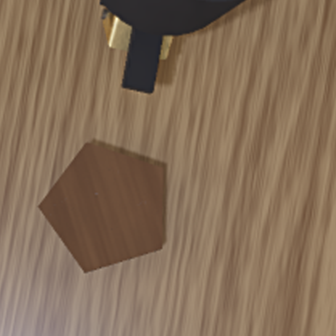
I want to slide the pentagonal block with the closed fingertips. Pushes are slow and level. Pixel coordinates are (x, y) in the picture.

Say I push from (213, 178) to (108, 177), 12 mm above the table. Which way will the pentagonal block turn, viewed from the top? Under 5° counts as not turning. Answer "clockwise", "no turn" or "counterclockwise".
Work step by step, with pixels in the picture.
In the picture, it goes mostly left.
The center of mass is at (106, 208).
The push's line passes above the center of mass.
Pushing left, above the center of mass, turns it counterclockwise.
Answer: counterclockwise
